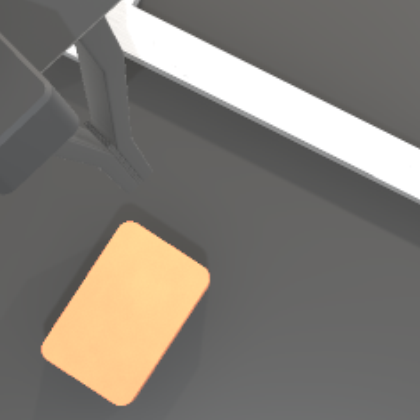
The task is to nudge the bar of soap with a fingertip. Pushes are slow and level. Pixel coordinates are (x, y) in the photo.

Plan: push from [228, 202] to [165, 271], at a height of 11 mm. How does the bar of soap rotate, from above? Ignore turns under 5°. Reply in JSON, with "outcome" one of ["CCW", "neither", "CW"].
{"outcome": "neither"}
